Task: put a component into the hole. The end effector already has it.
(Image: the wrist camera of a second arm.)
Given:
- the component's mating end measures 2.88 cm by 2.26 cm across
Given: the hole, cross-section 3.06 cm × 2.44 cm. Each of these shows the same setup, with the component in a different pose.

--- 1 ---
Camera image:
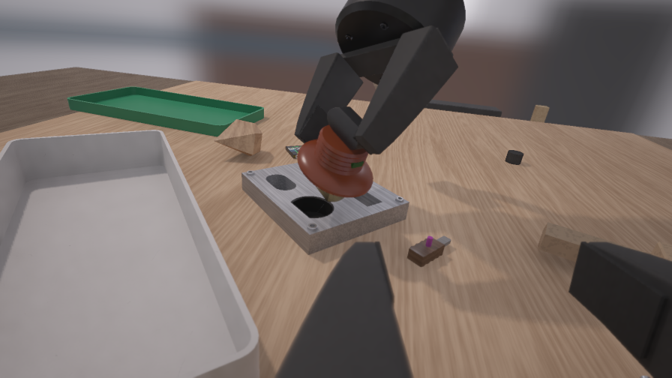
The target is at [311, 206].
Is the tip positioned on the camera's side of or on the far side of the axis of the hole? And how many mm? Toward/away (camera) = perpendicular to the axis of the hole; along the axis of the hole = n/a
5.1 mm to the far side
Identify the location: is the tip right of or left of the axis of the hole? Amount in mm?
10.4 mm right

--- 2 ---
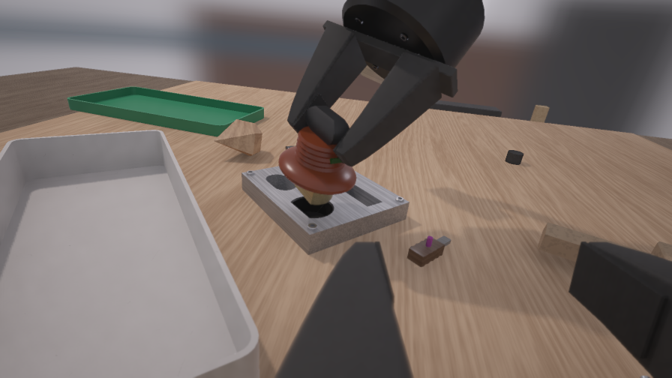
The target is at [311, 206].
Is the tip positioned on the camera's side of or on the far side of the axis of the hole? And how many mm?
0.2 mm to the camera's side
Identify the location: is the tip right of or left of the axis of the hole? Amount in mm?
0.2 mm left

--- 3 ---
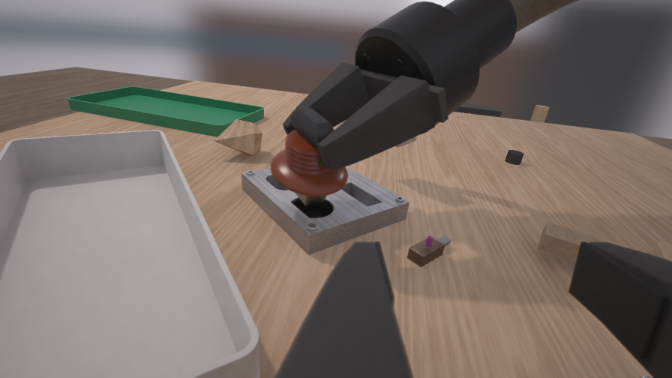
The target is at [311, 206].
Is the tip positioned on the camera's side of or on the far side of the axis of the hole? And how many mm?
4.2 mm to the far side
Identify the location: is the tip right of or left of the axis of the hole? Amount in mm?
3.7 mm left

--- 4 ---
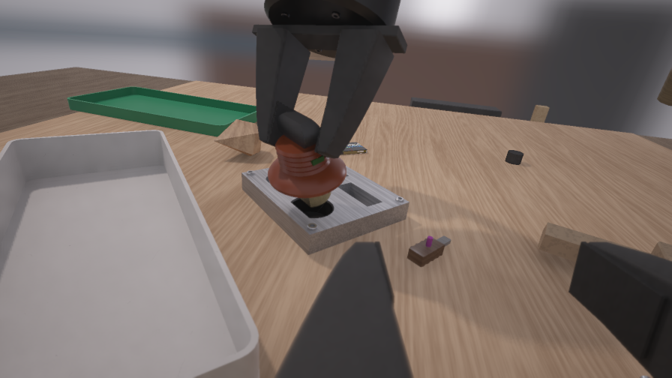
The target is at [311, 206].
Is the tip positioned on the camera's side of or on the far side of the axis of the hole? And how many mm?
0.3 mm to the far side
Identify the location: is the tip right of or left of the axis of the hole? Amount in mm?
0.8 mm left

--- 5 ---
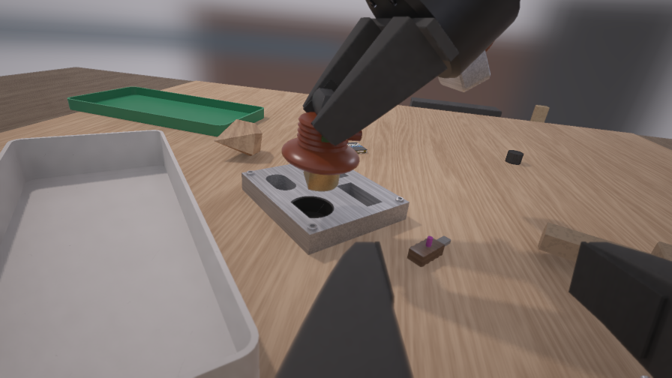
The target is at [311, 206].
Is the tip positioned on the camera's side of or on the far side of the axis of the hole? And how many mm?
3.4 mm to the camera's side
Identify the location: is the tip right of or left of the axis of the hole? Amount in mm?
2.8 mm right

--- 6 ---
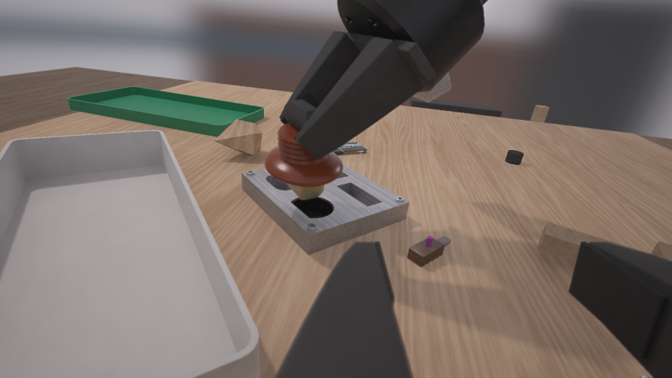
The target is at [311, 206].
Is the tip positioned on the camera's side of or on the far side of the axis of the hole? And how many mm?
1.7 mm to the far side
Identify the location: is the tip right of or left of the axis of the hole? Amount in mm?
6.3 mm left

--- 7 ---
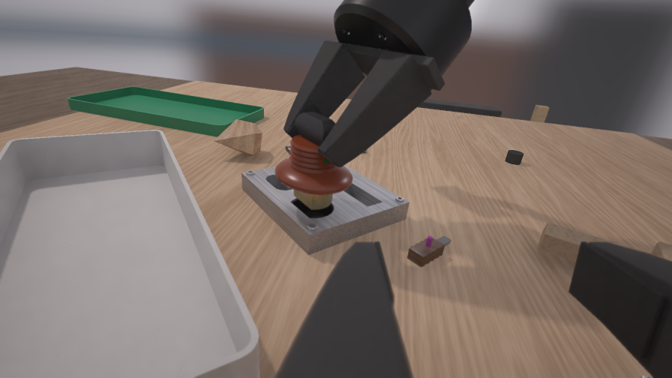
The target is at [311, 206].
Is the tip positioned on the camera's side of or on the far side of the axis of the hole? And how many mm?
0.0 mm
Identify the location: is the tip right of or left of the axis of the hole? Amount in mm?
0.0 mm

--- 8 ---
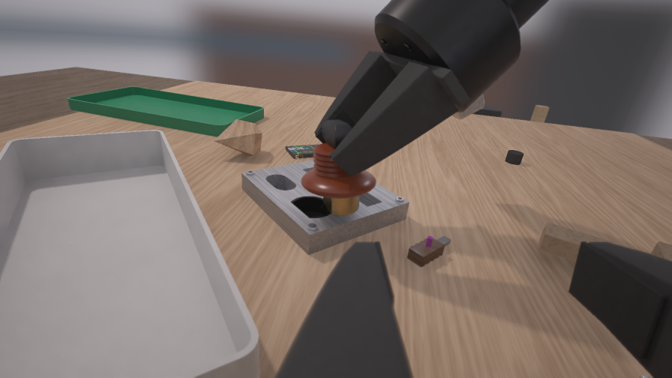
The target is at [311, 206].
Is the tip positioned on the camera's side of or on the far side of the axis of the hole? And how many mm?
3.0 mm to the camera's side
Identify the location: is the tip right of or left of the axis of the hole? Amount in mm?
19.4 mm right
